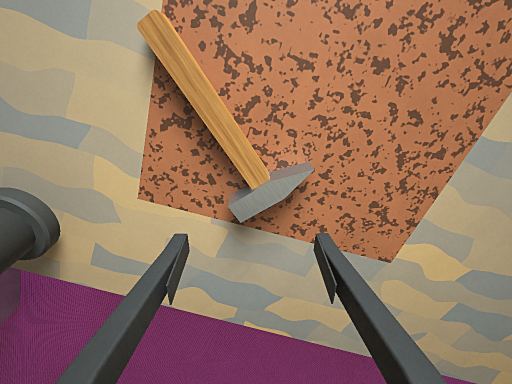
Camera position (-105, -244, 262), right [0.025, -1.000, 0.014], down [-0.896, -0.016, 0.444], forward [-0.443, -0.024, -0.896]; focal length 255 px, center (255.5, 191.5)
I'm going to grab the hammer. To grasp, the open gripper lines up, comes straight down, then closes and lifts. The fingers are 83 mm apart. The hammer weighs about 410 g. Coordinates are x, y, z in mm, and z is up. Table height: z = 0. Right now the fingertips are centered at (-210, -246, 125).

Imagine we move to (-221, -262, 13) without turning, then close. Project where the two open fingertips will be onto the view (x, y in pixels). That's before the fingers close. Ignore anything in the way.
(227, 185) and (304, 186)

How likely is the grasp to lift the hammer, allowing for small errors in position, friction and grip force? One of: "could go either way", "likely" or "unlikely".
could go either way
